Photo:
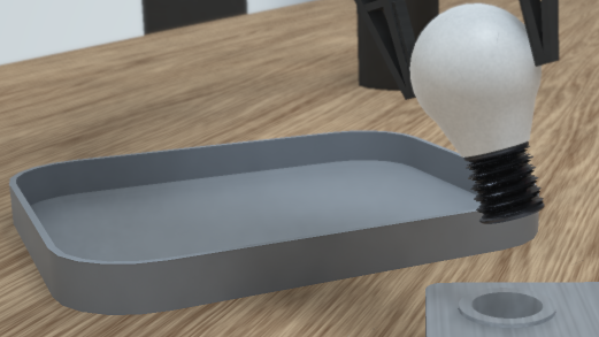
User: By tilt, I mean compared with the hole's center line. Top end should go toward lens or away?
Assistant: toward
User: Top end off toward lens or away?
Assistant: away
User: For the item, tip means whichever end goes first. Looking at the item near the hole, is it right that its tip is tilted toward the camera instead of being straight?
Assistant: Yes
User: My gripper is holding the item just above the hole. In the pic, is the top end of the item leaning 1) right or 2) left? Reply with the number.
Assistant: 2
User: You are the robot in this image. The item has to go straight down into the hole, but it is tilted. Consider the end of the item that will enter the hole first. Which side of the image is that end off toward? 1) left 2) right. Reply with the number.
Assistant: 2
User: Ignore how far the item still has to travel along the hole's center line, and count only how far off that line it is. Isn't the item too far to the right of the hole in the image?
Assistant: Yes
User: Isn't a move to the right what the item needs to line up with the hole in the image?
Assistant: No
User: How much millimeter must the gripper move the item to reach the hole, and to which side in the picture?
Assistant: 0.9 mm to the left
